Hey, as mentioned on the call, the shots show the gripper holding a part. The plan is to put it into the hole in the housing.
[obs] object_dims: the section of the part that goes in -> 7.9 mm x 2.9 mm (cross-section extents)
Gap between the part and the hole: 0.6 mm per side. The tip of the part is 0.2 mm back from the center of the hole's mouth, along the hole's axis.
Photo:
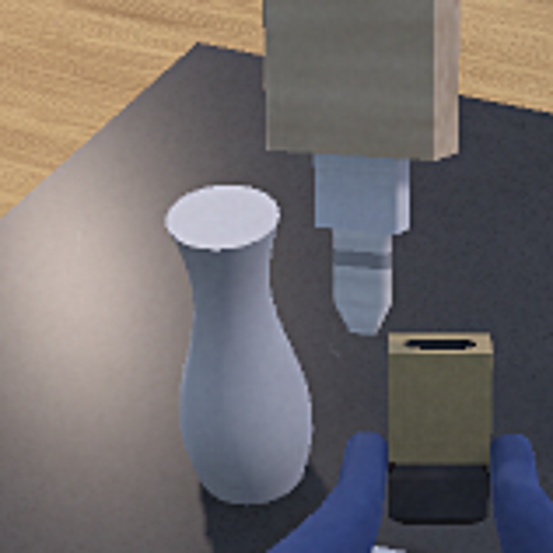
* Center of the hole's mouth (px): (439, 344)
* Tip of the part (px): (362, 332)
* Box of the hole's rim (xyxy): [403, 338, 475, 349]
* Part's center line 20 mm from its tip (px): (361, 174)
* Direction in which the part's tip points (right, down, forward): [0.00, 0.95, 0.32]
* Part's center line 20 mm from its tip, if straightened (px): (361, 176)
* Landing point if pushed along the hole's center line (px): (362, 333)
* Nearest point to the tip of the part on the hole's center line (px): (439, 342)

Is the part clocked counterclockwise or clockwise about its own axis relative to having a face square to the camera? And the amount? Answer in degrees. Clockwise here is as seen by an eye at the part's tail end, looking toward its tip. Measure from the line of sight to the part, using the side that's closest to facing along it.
Clockwise, 25 degrees

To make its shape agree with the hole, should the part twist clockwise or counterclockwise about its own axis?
Counterclockwise

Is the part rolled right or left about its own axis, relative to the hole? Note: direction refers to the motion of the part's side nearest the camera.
Left

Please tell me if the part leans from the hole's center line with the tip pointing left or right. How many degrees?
0 degrees

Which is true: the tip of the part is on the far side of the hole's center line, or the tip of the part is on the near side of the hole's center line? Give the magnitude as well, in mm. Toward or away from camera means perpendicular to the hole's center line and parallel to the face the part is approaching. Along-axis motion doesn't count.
Far side, 4.2 mm

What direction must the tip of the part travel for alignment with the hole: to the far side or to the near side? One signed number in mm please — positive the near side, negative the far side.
4.2

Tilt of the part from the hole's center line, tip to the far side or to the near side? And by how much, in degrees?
Near side, 2 degrees
